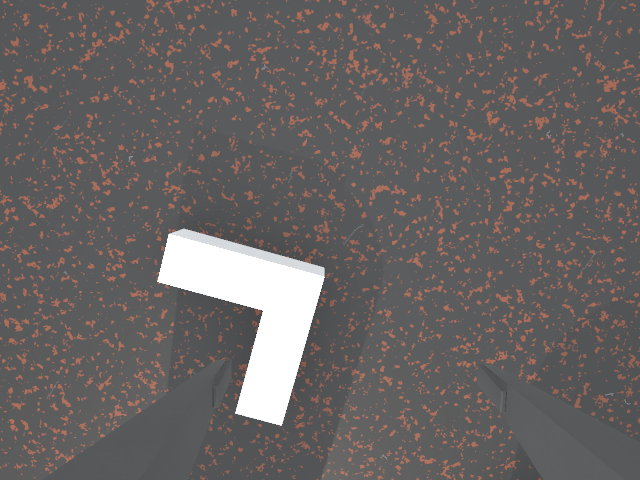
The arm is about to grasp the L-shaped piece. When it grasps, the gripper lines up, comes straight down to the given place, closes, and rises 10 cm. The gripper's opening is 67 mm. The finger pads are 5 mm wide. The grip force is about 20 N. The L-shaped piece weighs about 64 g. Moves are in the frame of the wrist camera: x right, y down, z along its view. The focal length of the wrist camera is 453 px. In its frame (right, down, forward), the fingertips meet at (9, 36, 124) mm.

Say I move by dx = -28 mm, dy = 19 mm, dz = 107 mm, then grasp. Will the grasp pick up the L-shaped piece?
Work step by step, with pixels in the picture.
Open fingertips: (217, 345) and (349, 348)
Their height above the table: 11 mm
Way in: clear.
The fingers overlap it by 13 mm from their tips.
Width at the pads: 25 mm
Once gripped, the pads press on it about 10° from head-on.
Weight: about 64 g
Center of mass: (257, 310), 22 mm horizontally from the middle of where it's gripped
The pads can hold that.
Answer: Yes
